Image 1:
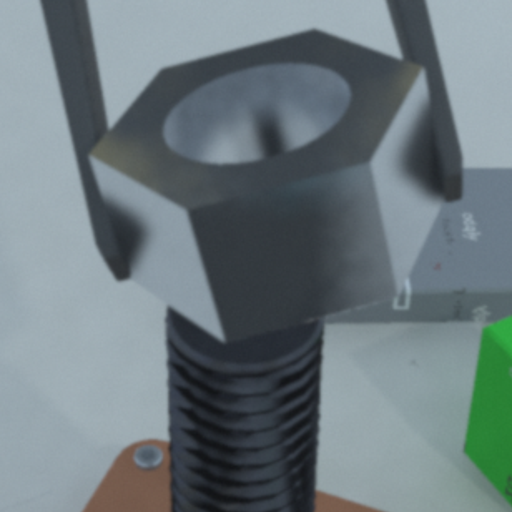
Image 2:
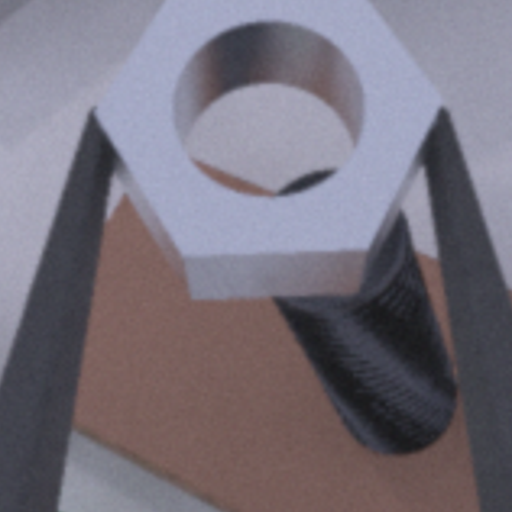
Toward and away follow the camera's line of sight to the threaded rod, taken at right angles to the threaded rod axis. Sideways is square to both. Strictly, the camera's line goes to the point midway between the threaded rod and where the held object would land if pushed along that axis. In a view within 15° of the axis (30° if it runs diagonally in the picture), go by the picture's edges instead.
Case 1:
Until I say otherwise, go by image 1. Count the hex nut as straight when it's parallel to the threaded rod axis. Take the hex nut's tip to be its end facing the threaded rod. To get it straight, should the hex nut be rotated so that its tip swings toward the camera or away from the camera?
Away from the camera
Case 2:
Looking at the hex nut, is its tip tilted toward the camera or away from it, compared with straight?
toward
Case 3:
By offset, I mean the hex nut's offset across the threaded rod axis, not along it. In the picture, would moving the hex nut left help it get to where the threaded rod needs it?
Yes
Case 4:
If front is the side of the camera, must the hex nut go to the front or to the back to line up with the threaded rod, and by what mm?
To the back, 2.8 mm.
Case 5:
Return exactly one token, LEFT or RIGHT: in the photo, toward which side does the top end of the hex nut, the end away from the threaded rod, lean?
LEFT
